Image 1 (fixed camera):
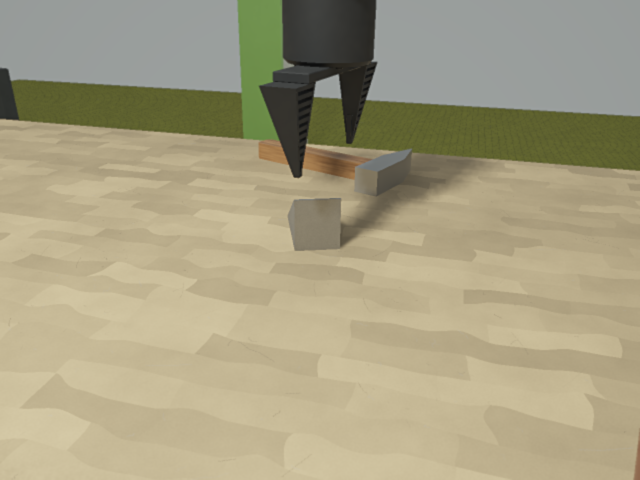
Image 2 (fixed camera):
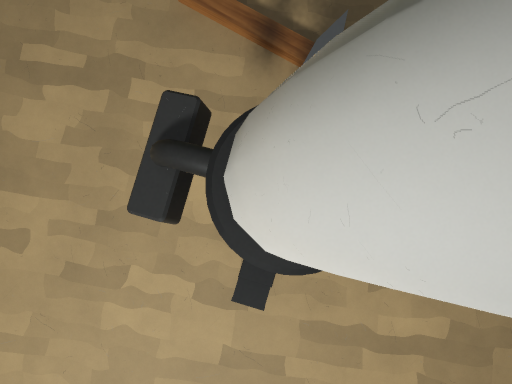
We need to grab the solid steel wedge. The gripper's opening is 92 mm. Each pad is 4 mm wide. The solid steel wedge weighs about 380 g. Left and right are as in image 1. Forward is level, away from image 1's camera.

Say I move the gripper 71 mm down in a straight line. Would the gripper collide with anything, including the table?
Yes.
